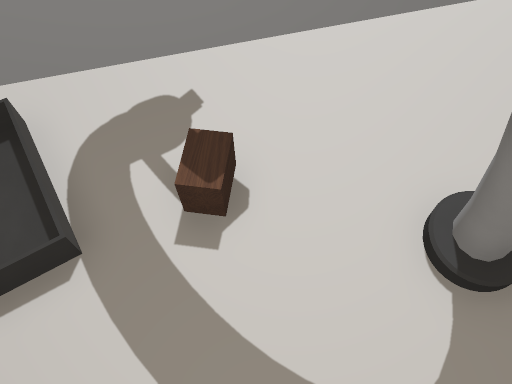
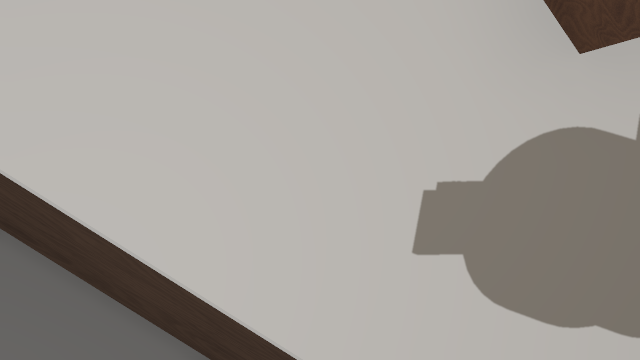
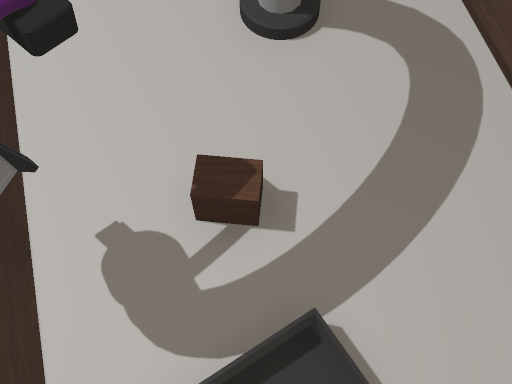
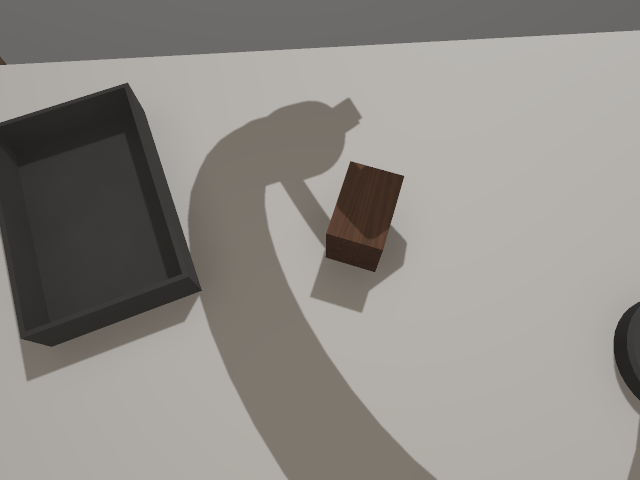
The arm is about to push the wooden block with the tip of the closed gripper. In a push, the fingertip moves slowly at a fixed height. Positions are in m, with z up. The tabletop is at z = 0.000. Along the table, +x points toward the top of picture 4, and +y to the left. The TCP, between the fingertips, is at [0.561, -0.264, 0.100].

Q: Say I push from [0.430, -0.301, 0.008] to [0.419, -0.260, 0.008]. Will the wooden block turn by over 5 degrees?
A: Yes
